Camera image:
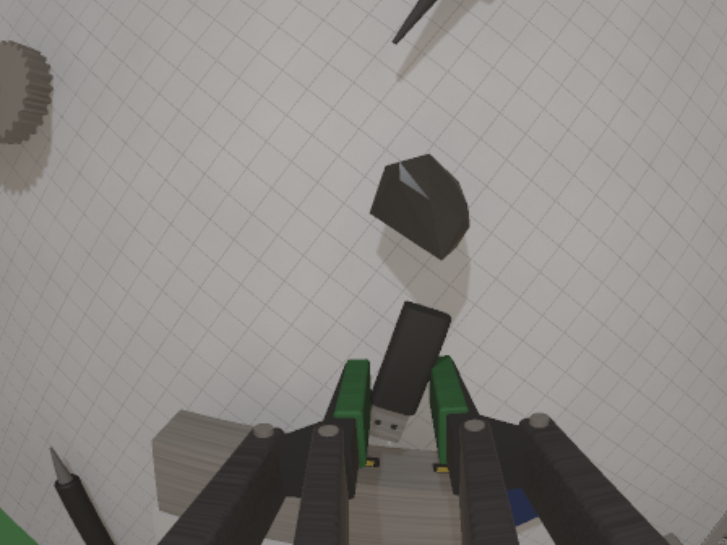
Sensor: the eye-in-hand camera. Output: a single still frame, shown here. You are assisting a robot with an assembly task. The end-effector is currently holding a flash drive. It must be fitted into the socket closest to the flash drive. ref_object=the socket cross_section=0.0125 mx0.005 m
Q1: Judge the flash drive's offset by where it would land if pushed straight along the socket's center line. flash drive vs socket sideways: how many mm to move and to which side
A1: 6 mm, left
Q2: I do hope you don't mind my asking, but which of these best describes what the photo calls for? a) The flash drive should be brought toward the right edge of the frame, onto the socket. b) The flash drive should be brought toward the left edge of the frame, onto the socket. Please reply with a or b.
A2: b
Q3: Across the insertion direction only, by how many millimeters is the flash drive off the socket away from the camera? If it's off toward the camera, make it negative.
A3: +3 mm
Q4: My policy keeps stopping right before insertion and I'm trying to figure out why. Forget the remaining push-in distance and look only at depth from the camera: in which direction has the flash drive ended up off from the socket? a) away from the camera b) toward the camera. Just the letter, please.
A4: a
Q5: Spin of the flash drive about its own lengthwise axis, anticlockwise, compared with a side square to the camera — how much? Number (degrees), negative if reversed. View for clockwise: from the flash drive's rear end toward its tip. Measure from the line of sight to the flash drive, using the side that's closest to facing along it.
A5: 9
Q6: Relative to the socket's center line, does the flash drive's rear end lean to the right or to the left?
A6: right
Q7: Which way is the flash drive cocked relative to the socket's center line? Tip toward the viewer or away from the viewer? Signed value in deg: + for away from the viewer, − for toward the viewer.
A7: -1
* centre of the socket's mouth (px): x=359, y=460
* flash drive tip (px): x=380, y=435
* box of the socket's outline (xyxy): [339, 453, 378, 466]
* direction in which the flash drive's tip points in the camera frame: [-0.32, 0.95, 0.02]
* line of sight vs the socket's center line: 56°
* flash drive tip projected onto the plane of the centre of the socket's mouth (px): x=377, y=457
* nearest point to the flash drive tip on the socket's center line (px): x=362, y=437
